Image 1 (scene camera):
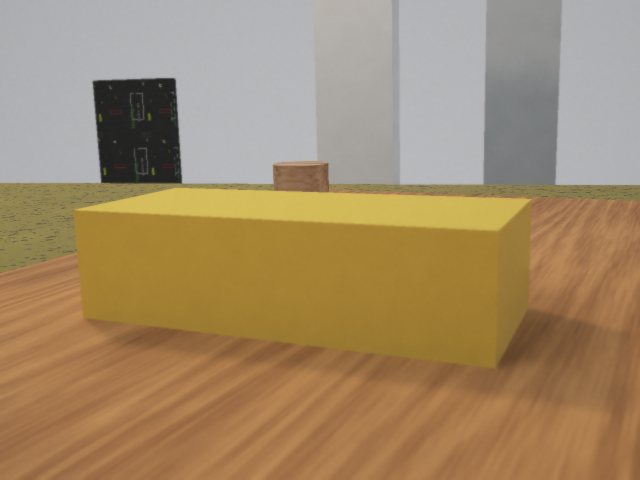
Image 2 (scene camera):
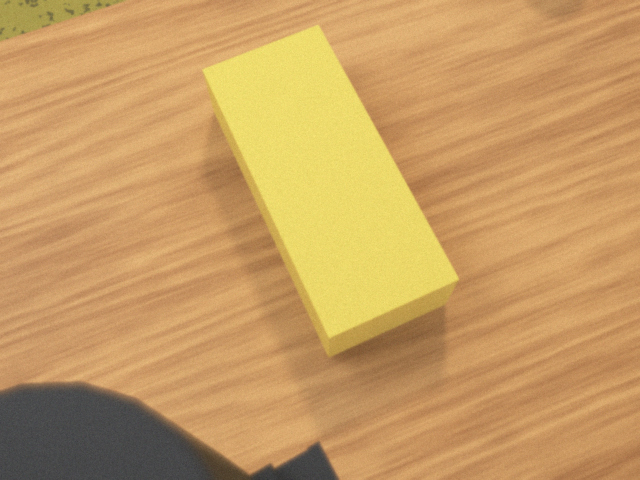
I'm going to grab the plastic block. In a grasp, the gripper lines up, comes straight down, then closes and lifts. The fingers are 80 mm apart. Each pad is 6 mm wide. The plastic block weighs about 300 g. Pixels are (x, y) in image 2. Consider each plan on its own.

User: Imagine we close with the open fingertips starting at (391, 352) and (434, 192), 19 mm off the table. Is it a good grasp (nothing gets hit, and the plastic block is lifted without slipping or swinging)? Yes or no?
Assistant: No

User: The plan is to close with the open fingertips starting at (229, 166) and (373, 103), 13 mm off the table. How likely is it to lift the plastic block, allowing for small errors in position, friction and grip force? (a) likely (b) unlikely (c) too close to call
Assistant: a

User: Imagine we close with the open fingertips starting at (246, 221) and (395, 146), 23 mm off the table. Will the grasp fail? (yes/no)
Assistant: no

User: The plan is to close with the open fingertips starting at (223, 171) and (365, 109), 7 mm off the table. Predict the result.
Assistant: It's held firmly, and lifts cleanly.

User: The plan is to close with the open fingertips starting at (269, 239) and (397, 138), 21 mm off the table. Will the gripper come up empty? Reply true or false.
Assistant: false

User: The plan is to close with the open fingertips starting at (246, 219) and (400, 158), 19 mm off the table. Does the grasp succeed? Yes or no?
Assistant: Yes

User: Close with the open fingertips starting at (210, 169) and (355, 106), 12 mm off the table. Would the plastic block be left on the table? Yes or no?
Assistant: No
